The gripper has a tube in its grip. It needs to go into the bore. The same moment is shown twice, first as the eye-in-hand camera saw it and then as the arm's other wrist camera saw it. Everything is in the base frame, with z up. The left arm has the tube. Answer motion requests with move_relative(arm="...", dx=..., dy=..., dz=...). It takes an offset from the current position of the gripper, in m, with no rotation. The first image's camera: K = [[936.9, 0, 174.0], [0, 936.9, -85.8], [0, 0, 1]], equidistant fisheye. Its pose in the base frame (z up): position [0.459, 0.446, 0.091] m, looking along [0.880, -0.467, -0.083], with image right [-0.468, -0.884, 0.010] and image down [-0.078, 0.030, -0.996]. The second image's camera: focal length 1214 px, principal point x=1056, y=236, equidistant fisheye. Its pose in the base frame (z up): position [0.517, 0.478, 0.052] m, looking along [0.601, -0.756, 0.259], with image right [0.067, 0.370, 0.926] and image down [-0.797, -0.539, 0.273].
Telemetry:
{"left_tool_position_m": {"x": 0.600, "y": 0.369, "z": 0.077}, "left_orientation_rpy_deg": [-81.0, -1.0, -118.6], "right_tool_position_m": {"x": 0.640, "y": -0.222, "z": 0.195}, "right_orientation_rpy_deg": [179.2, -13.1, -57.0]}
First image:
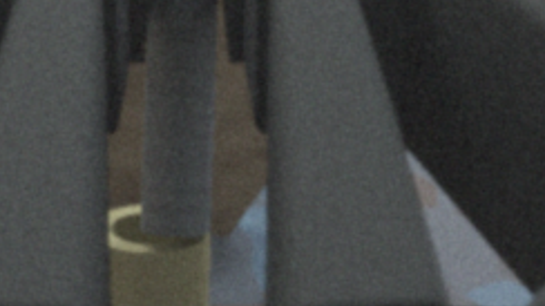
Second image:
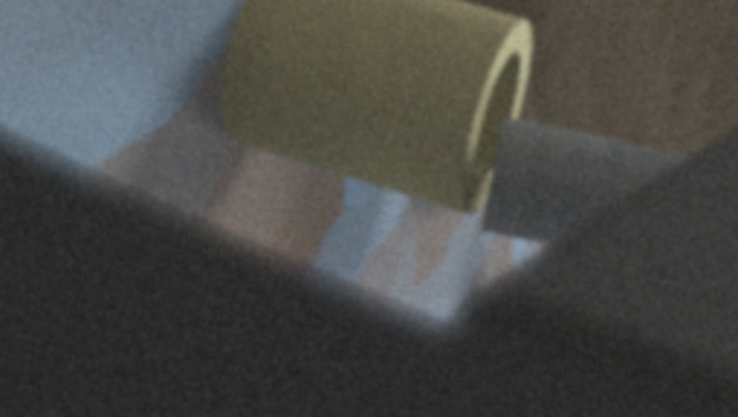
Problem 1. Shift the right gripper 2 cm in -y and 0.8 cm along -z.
move_relative(arm="right", dx=0.000, dy=-0.020, dz=-0.008)
